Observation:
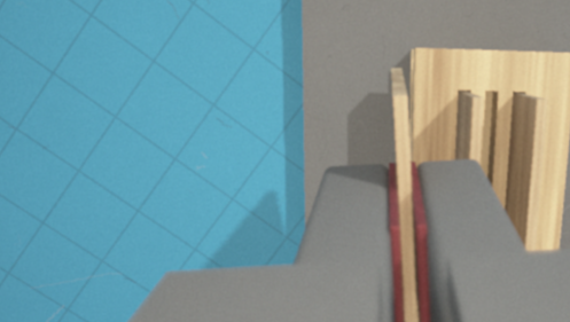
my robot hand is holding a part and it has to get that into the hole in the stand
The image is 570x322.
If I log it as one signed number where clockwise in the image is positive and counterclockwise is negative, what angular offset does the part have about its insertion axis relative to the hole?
-4°

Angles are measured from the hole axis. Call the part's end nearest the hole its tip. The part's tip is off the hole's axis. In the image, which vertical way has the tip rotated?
Up

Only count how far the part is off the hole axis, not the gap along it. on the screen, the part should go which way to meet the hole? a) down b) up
a

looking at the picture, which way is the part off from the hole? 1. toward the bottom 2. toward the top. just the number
2

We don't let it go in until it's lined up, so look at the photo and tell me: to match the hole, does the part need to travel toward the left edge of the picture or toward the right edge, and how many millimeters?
Toward the right edge, 23 mm
